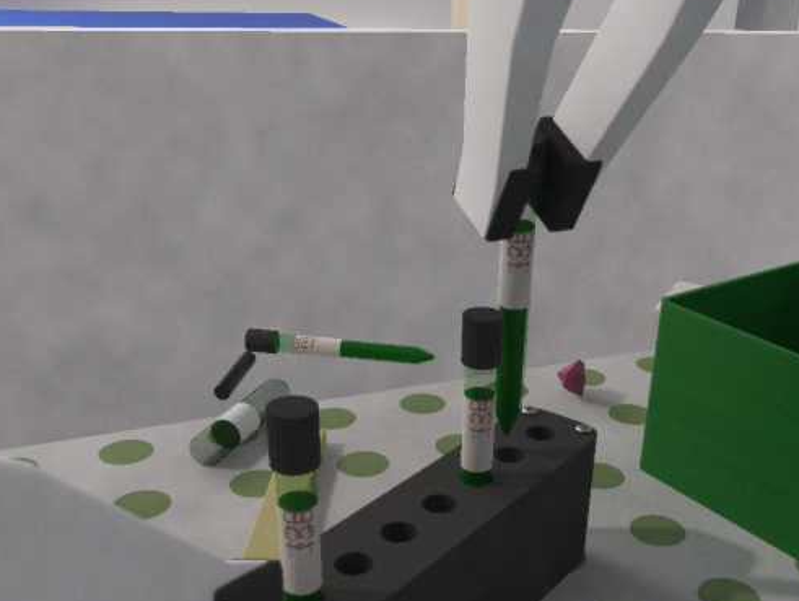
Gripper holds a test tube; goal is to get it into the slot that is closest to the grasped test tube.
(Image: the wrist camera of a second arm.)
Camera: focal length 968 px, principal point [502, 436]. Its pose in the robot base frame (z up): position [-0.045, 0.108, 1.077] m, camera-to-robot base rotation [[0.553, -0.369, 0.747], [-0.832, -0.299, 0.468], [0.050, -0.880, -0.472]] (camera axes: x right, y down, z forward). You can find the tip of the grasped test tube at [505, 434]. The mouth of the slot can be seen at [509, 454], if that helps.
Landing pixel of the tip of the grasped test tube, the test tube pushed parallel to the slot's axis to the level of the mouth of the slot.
[504, 450]

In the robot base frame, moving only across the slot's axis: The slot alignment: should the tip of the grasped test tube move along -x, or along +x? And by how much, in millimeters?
1 mm -x

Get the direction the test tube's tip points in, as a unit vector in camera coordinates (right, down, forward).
[-0.05, 0.81, 0.59]

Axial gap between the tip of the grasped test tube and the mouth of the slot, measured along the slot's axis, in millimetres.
6 mm

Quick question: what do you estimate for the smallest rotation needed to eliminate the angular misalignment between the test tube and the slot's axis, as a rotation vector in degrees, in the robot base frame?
[-4, 7, 0]

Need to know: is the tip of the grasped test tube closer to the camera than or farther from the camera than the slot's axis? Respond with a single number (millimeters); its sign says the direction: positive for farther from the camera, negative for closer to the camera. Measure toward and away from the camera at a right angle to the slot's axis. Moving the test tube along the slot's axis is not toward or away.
2

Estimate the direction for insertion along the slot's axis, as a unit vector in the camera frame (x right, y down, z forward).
[-0.05, 0.88, 0.47]

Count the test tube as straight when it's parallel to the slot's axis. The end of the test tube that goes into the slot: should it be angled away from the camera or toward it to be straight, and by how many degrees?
Toward the camera, 8°

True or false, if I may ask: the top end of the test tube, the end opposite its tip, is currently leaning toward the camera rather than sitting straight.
True

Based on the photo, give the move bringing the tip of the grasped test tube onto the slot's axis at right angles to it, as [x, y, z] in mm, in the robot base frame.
[-1.0, -2.7, 0.0]

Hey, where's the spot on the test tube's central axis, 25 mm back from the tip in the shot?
[509, 369]

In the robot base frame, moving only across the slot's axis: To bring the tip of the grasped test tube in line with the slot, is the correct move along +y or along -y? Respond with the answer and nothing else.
-y

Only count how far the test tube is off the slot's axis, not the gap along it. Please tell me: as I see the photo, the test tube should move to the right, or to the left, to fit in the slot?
To the right

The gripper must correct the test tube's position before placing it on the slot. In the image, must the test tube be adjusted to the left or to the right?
To the right

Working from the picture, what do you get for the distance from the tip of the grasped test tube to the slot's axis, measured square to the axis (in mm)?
3

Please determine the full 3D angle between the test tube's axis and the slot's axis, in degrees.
8
